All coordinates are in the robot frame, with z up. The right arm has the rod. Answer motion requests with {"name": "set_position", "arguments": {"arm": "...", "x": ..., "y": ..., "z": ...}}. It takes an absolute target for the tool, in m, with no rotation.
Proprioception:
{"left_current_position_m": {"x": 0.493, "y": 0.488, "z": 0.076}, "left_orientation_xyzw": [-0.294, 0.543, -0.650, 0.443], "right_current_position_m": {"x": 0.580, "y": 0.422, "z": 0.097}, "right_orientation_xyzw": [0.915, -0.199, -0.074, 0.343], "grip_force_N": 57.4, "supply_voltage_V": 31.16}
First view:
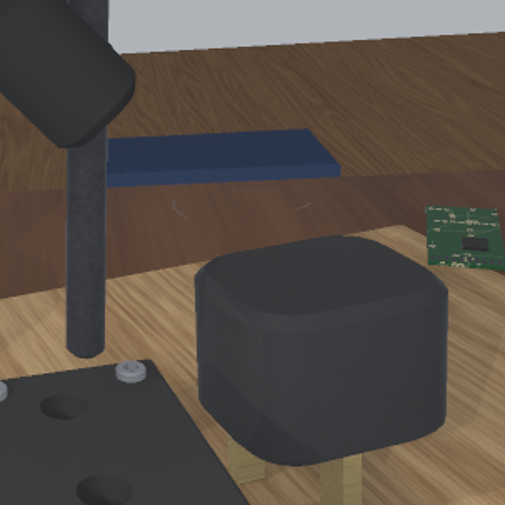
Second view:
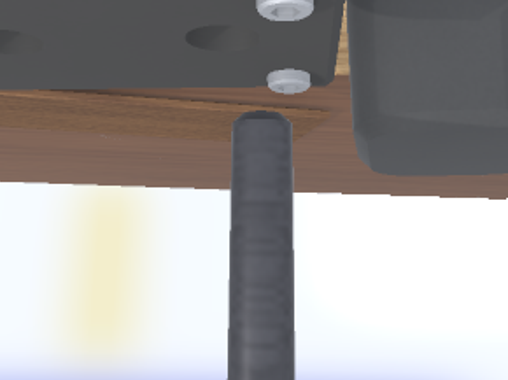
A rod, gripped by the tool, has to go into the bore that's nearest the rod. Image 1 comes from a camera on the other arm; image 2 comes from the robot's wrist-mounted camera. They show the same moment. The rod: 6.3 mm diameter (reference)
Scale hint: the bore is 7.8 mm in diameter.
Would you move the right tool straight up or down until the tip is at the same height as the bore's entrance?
{"name": "set_position", "arguments": {"arm": "right", "x": 0.580, "y": 0.422, "z": 0.090}}
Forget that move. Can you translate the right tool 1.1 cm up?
{"name": "set_position", "arguments": {"arm": "right", "x": 0.580, "y": 0.422, "z": 0.108}}
